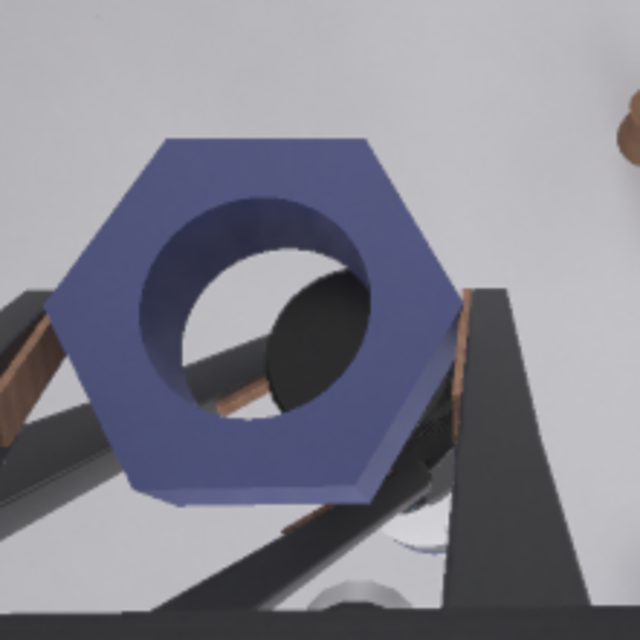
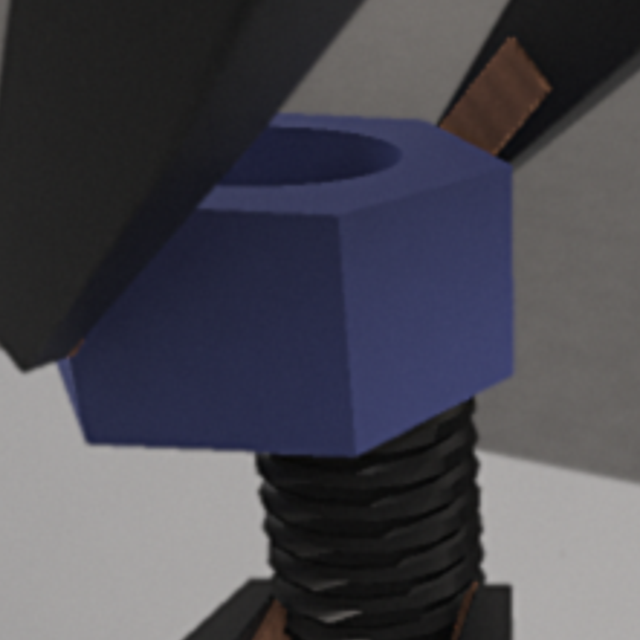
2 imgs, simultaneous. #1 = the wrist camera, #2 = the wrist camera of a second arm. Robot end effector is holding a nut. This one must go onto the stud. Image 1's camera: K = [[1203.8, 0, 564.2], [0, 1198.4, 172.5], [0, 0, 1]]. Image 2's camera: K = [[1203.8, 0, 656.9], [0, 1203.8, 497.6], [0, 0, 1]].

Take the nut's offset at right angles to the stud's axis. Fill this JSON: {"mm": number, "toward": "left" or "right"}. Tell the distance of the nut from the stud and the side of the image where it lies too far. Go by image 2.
{"mm": 6.1, "toward": "left"}
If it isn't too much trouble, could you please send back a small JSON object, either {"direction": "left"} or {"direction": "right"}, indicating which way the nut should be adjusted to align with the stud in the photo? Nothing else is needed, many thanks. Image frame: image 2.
{"direction": "right"}
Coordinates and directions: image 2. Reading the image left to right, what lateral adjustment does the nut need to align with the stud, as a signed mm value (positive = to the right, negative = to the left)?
+6.1 mm
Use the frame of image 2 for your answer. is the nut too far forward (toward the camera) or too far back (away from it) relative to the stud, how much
too far forward, 4.5 mm
